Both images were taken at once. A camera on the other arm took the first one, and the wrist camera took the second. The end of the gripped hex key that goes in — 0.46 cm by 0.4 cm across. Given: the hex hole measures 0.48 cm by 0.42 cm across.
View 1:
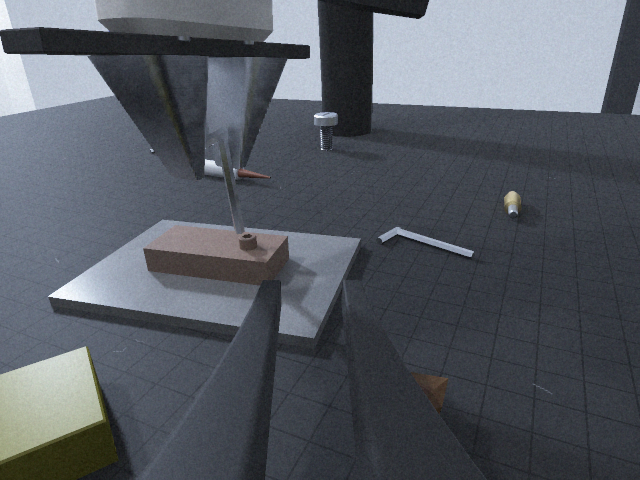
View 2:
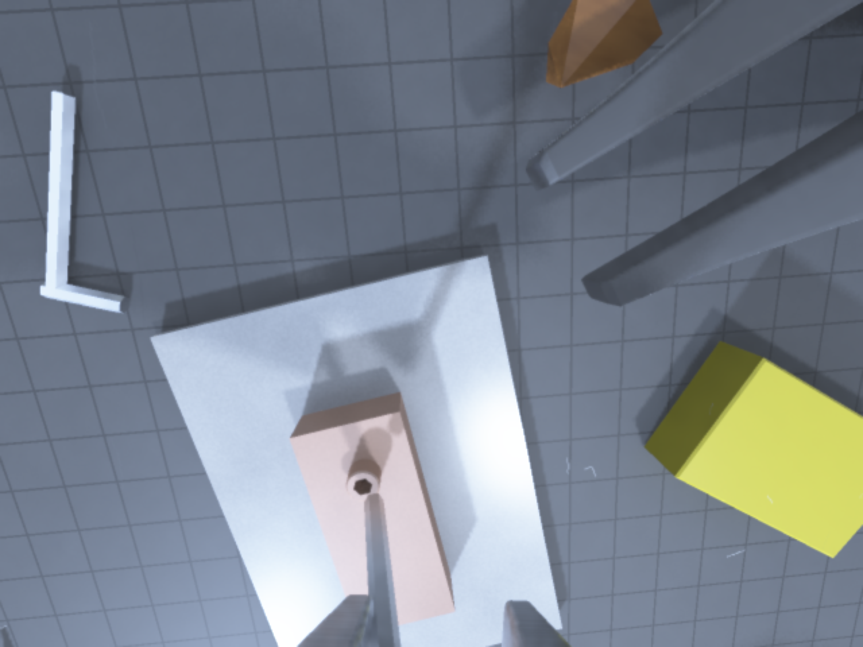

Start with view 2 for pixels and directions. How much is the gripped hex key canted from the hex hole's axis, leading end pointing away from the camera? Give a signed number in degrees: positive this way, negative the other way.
3

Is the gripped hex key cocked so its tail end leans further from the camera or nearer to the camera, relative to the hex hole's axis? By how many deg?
3° nearer

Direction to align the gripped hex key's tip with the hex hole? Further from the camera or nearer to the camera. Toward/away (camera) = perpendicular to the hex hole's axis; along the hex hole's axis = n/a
Nearer

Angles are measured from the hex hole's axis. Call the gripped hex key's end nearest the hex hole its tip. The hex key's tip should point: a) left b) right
b

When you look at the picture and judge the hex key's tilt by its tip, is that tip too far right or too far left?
The tip is too far left.

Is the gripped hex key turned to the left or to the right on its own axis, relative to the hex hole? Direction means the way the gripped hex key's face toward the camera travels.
Right
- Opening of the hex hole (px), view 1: x=247, y=236
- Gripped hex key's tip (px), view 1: x=240, y=232
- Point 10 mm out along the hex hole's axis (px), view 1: x=245, y=216
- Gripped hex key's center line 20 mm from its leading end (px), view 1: x=232, y=193
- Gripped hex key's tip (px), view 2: x=373, y=500
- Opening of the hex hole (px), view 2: x=362, y=486
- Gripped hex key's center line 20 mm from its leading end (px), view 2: x=379, y=565
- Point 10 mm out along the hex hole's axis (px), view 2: x=357, y=515
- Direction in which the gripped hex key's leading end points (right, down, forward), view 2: [-0.18, -0.21, 0.96]
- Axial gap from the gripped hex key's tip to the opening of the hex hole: 3 mm
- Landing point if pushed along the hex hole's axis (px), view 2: x=374, y=492
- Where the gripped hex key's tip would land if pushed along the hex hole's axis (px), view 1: x=240, y=237
